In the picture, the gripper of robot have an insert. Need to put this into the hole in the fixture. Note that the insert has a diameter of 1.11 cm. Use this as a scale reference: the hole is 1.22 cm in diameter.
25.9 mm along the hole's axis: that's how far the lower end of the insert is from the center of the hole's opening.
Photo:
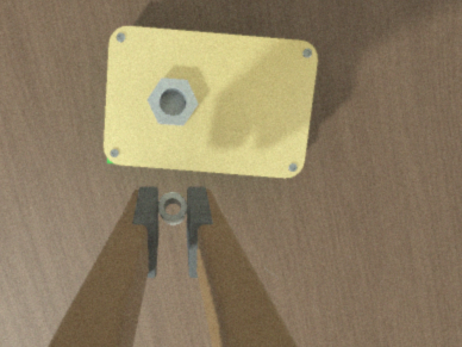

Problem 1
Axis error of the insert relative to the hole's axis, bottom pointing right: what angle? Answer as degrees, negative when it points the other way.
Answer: +1.6
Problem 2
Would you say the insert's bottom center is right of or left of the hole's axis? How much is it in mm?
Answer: right, 0.3 mm
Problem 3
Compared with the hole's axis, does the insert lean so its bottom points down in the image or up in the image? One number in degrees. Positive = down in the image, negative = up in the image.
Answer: +18.3
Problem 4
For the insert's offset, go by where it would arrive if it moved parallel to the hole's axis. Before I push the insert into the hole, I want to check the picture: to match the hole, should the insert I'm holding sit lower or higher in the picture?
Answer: higher
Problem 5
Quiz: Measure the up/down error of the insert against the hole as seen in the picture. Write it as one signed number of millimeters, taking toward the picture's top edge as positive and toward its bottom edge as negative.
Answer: -45.8 mm
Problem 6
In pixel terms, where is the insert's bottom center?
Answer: (173, 211)
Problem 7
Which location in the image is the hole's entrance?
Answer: (172, 101)
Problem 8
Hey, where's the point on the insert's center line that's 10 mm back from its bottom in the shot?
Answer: (172, 208)
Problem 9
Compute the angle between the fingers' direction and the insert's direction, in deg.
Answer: 33.7 degrees
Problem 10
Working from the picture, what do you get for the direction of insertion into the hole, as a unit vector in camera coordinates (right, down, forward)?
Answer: [0.00, -0.16, 0.99]
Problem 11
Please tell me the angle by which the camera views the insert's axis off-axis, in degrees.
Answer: 7.4 degrees
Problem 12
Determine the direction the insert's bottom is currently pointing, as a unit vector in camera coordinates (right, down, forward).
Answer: [0.03, 0.16, 0.99]
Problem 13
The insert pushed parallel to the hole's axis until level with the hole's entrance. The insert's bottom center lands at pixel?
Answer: (173, 200)
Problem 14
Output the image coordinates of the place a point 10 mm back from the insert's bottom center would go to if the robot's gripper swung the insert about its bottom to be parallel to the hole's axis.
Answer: (173, 216)
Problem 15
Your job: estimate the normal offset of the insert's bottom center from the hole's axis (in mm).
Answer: 45.8 mm
